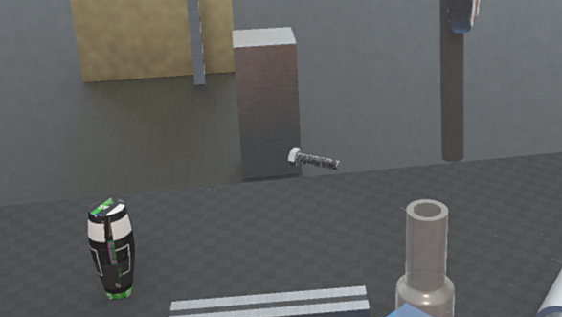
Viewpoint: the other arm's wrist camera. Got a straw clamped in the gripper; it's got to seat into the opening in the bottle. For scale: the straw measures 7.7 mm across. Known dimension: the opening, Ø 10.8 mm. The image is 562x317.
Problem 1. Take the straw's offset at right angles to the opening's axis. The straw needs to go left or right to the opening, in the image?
Left
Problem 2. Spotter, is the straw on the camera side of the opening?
Yes
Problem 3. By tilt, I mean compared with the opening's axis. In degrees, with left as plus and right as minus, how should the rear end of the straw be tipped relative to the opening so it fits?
-2°
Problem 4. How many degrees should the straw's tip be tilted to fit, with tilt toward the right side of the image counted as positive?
-2°
